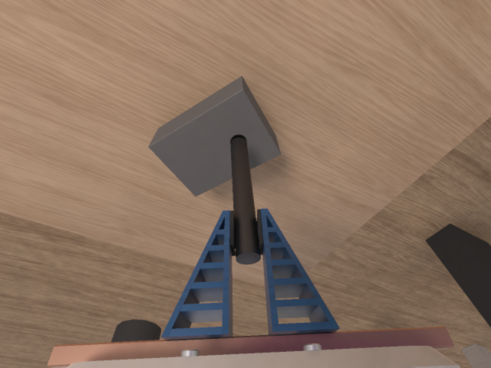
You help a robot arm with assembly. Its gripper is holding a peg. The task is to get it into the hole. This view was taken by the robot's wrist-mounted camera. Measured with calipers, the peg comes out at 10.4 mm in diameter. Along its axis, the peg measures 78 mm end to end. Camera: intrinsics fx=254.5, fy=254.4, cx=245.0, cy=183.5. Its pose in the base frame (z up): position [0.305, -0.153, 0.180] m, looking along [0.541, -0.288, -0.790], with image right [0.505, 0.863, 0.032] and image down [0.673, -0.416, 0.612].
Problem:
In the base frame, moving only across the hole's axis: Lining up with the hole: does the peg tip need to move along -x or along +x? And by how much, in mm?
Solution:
+x, 3.6 mm
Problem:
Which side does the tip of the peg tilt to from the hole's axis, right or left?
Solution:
Left
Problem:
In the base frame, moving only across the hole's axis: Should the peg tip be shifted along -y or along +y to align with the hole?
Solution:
-y
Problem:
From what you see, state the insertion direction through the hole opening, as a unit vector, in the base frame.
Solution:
[0.00, 0.00, -1.00]
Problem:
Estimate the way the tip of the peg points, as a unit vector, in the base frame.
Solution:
[-0.14, 0.04, -0.99]
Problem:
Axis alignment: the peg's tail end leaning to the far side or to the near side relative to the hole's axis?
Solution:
Far side
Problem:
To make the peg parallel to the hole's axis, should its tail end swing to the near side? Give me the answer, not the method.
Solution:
Yes
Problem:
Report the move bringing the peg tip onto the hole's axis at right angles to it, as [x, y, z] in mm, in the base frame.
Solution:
[3.6, -2.0, 0.0]
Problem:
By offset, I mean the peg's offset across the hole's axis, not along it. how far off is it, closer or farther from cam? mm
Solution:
closer, 4.1 mm
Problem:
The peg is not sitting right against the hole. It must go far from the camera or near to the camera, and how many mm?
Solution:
Far from the camera, by 4.1 mm.
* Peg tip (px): (238, 144)
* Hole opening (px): (238, 142)
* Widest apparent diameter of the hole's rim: 17 px
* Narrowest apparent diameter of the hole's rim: 15 px
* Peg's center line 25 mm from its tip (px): (241, 171)
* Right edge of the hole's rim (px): (247, 142)
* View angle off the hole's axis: 28°
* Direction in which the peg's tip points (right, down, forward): [-0.07, -0.72, 0.69]
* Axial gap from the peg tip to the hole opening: 10.3 mm
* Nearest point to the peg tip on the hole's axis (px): (238, 150)
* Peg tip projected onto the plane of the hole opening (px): (238, 136)
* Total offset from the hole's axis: 4.1 mm
